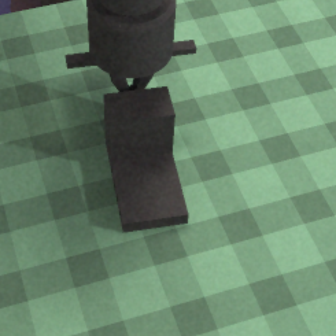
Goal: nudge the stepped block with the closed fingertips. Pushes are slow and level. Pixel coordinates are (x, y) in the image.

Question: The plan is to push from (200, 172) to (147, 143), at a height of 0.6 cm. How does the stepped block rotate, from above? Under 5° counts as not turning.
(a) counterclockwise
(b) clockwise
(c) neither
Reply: a

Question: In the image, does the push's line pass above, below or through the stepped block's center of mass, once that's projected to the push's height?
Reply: Above it

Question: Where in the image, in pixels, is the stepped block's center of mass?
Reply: (141, 147)
